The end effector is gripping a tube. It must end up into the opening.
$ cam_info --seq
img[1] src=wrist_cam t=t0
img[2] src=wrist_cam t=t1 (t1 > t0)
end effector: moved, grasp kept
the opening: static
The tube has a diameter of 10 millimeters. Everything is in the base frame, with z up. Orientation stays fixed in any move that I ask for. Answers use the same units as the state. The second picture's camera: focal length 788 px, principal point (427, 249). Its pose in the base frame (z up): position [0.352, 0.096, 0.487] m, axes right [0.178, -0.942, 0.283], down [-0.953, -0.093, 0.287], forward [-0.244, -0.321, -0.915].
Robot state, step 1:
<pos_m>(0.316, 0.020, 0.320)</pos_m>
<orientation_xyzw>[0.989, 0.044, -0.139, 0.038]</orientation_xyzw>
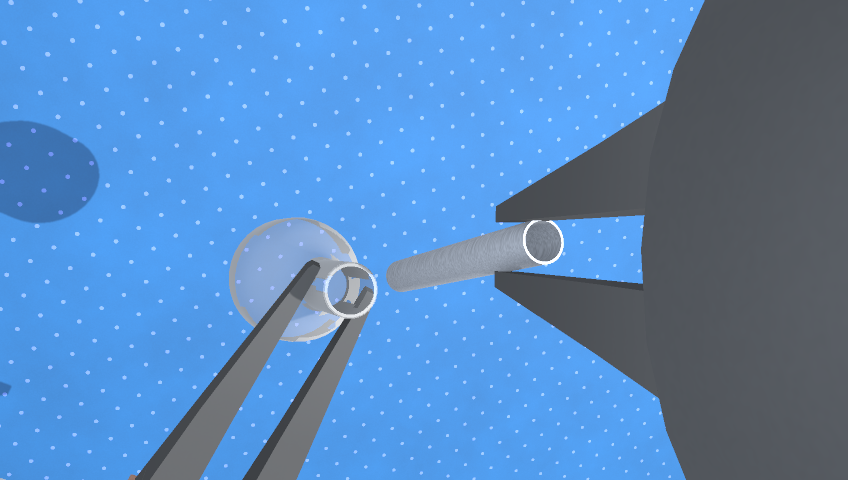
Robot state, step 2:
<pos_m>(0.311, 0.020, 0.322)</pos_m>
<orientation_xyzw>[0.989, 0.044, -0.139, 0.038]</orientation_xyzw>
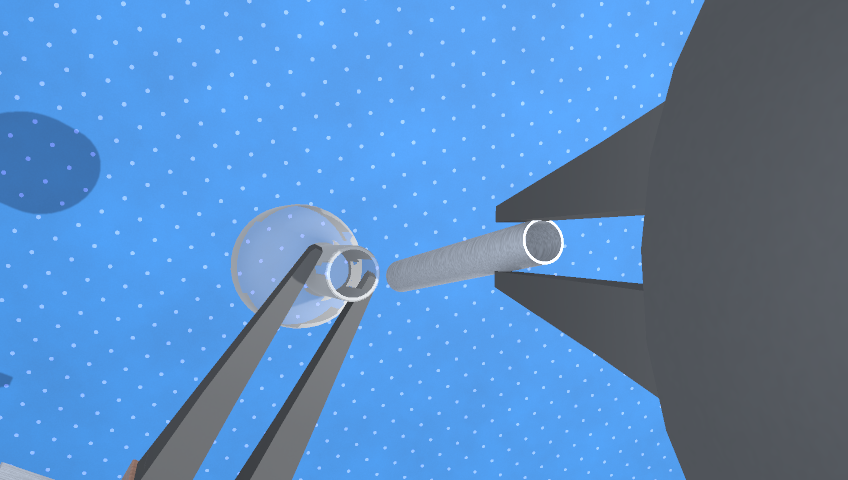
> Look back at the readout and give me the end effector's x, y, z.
(0.311, 0.020, 0.322)

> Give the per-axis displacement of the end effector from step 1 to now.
(-0.005, 0.000, 0.002)

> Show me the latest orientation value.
[0.989, 0.044, -0.139, 0.038]

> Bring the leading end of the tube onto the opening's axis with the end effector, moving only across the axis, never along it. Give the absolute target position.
(0.311, 0.035, 0.323)
